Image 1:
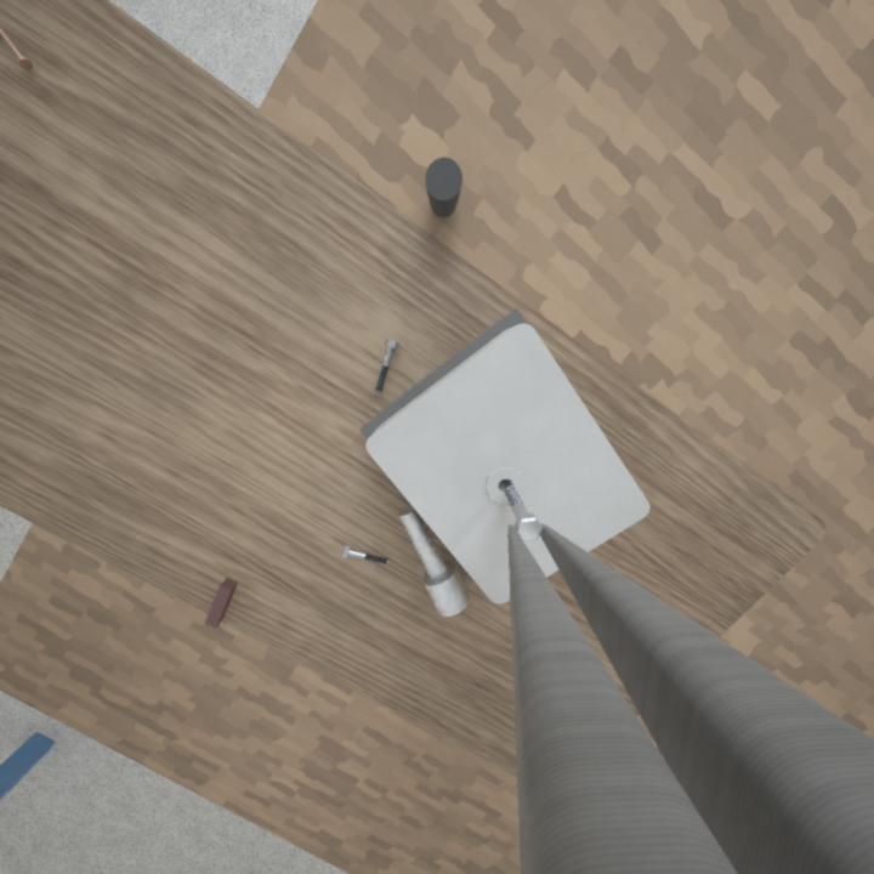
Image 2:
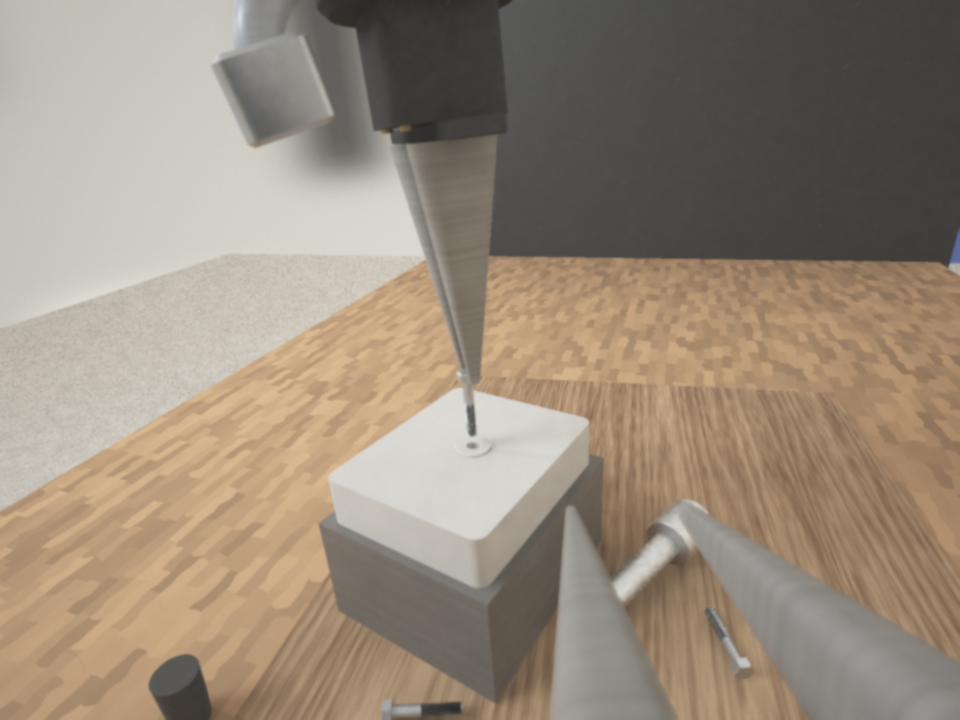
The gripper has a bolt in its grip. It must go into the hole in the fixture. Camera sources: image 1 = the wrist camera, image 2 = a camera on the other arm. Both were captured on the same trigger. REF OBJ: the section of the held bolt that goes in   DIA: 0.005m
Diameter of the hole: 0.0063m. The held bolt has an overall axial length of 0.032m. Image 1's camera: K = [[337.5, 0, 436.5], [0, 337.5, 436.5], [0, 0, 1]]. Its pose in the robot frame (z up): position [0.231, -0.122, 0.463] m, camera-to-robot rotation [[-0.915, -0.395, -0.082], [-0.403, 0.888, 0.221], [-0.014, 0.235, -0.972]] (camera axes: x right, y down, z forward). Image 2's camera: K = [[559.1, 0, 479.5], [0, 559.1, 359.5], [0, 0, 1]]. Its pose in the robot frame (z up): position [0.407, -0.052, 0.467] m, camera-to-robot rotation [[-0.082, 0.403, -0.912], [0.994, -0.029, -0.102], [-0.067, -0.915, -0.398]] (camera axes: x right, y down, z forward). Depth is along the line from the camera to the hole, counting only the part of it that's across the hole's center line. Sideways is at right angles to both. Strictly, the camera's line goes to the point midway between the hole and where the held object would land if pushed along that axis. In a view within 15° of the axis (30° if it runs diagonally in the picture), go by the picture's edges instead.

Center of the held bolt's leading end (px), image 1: (509, 491)
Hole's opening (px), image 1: (505, 486)
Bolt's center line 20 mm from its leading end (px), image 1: (520, 512)
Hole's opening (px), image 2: (473, 445)
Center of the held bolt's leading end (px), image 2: (471, 434)
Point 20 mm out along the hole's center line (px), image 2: (470, 407)
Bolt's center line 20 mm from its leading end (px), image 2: (468, 396)
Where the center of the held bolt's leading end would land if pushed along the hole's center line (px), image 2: (472, 444)
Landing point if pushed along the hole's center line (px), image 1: (507, 486)
